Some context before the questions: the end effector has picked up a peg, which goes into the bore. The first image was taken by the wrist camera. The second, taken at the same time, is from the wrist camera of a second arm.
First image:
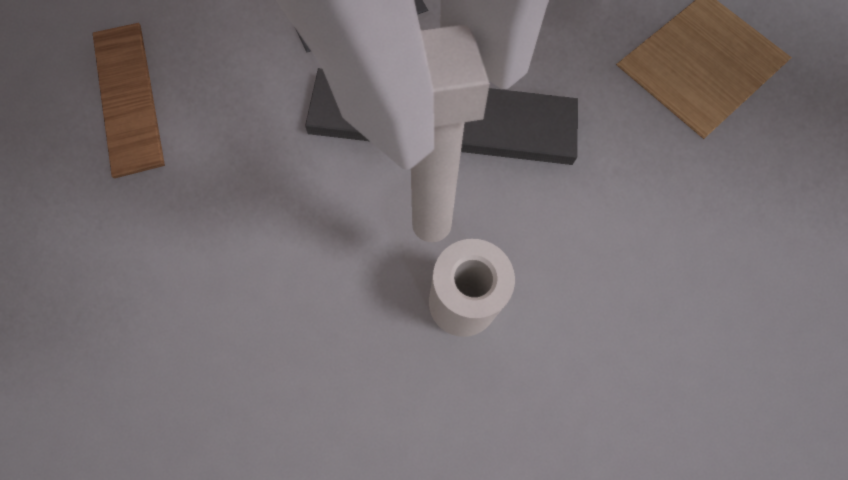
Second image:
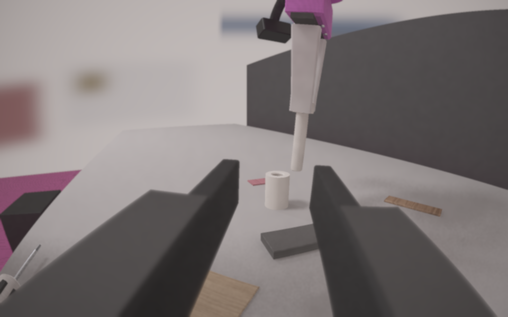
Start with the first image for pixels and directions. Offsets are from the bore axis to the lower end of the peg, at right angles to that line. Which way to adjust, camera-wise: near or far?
Near.
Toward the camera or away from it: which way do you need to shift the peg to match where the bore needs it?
Toward
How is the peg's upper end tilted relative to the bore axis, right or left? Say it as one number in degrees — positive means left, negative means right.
+2
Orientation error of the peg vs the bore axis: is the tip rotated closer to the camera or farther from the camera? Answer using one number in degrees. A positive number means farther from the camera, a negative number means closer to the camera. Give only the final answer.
-5
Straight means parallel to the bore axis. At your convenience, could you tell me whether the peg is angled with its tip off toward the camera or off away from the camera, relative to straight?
Toward
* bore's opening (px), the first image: [474, 277]
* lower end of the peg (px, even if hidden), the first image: [431, 225]
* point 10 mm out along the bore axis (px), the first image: [477, 269]
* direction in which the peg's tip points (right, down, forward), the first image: [-0.02, 0.43, 0.90]
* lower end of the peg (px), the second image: [296, 169]
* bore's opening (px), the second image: [277, 174]
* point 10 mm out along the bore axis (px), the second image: [277, 165]
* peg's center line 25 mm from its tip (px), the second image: [298, 148]
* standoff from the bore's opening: 8 mm
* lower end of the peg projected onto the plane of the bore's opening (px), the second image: [295, 176]
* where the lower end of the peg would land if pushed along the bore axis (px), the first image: [430, 233]
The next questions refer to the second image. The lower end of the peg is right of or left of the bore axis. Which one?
right
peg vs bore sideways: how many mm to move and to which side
21 mm, left
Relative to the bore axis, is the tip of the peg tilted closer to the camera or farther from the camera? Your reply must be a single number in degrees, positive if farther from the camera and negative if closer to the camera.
+4
